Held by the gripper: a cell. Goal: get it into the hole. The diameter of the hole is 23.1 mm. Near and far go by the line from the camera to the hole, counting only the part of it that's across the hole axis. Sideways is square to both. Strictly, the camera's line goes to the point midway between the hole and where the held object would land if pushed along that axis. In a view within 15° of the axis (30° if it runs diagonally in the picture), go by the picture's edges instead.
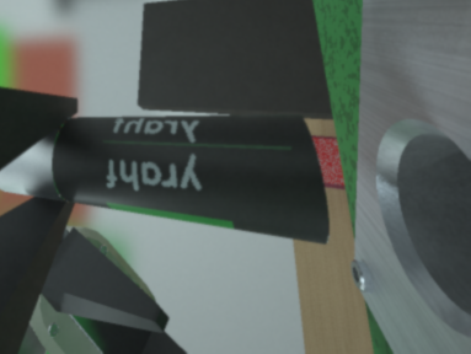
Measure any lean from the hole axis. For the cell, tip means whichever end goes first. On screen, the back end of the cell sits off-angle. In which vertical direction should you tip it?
Up

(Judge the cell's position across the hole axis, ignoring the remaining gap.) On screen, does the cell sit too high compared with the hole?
Yes

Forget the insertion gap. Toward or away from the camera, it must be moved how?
Toward the camera

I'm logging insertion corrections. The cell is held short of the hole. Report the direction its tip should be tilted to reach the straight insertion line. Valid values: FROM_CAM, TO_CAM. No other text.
FROM_CAM

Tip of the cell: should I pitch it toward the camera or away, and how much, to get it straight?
Away, 5°

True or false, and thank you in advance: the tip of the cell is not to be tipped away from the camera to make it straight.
False
